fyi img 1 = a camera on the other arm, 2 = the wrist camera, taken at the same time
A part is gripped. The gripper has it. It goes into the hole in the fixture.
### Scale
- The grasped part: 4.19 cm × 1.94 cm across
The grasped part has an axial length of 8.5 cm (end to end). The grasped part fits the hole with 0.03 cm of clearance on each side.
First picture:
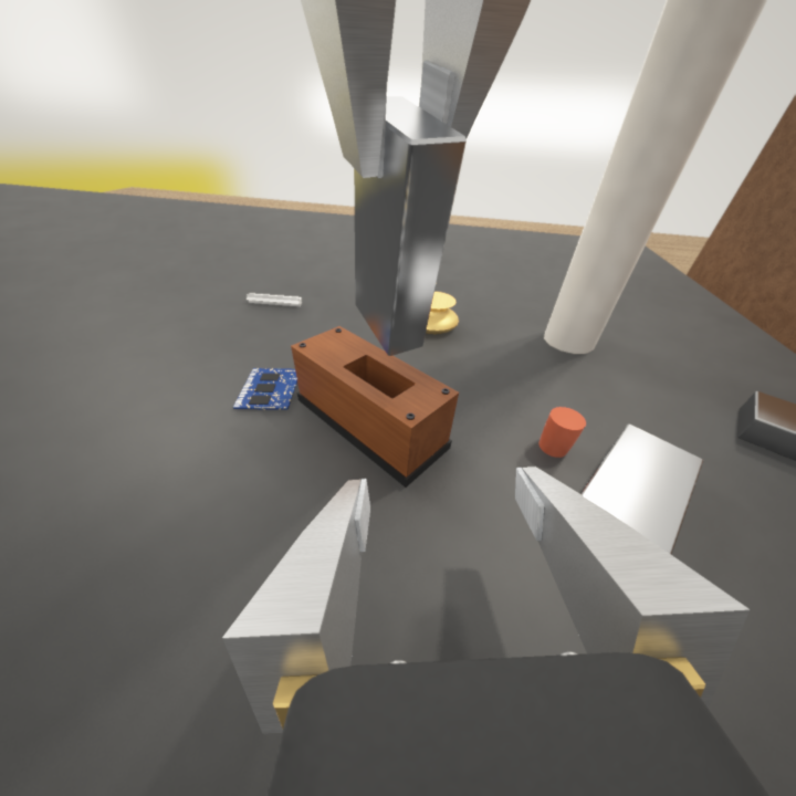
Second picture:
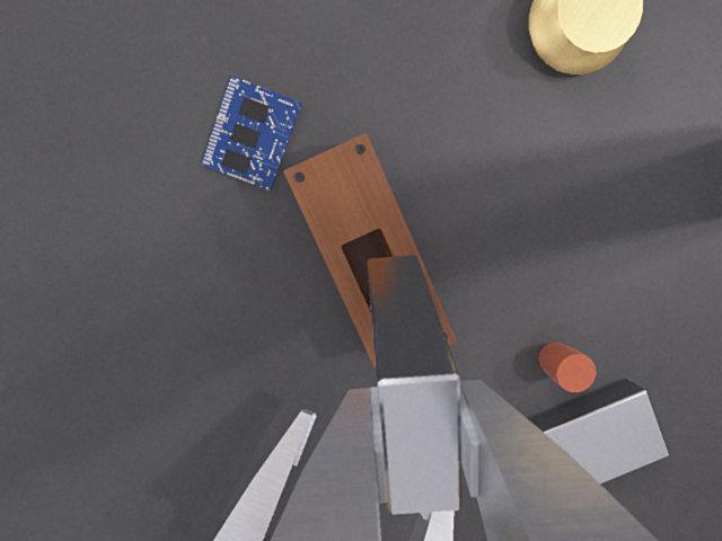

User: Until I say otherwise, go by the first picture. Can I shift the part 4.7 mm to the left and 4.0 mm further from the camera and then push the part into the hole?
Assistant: Not yet. Tilt the part's back end 3° to the left and 13° further from the camera, pivoting on its tip. Turn it 19° anticlockwise, as seen from its back end. Then make that move, and slide it straight in.
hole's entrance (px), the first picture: [378, 374]
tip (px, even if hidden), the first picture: [387, 325]
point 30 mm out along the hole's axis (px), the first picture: [378, 329]
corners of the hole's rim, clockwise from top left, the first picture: [341, 366], [366, 354], [416, 383], [392, 399]
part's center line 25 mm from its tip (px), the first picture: [391, 282]
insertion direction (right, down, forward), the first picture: [-0.04, 0.76, 0.65]
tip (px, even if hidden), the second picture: [395, 305]
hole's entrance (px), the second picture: [379, 278]
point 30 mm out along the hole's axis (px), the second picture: [386, 290]
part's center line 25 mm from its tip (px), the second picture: [400, 335]
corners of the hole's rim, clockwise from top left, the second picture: [340, 245], [380, 227], [417, 310], [377, 328]
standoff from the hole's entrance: 34.4 mm
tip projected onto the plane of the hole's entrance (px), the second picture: [385, 290]
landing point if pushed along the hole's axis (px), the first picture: [386, 379]
